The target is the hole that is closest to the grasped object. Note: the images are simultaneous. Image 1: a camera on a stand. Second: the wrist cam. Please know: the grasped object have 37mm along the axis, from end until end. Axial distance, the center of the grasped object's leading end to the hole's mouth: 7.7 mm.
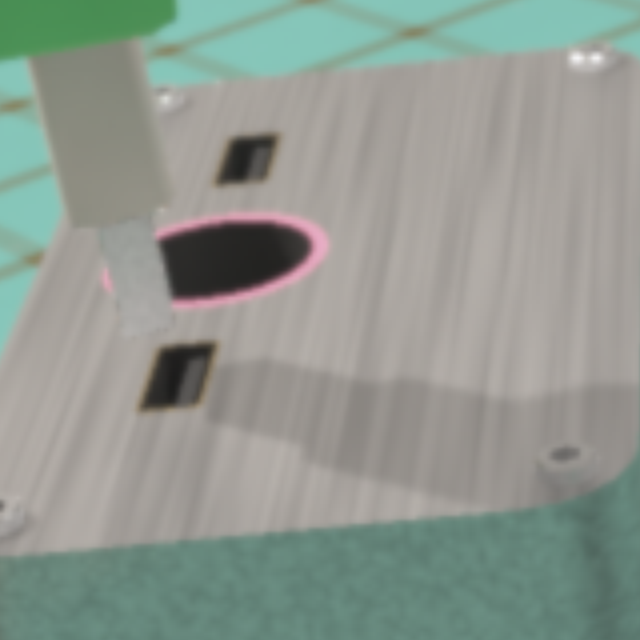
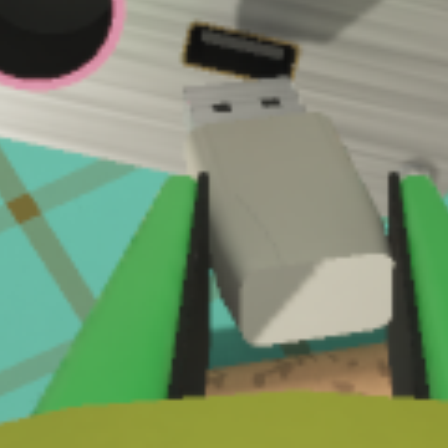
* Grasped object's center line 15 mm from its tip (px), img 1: (105, 145)
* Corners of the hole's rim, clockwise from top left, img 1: (160, 346), (217, 341), (198, 406), (138, 412)
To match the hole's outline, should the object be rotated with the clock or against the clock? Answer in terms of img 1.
with
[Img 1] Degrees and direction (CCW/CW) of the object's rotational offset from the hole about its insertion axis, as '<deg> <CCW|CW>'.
14.9 CCW
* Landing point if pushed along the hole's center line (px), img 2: (236, 70)
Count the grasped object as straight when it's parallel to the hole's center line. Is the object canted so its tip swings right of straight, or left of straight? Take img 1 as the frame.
Right
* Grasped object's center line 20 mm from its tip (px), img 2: (275, 194)
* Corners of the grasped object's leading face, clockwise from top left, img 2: (181, 86), (289, 75), (289, 111), (182, 122)
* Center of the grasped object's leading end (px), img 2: (236, 98)
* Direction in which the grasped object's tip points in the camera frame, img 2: [-0.23, -0.38, 0.89]
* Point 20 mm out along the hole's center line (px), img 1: (141, 156)
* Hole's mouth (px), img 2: (240, 54)
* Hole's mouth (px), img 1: (178, 376)
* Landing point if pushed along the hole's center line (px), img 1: (155, 378)
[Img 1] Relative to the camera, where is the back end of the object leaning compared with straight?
Toward the camera
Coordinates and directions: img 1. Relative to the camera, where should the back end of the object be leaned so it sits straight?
Away from the camera
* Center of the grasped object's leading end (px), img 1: (140, 295)
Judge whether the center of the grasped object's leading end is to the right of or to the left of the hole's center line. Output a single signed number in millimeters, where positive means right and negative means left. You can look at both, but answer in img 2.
-0.6
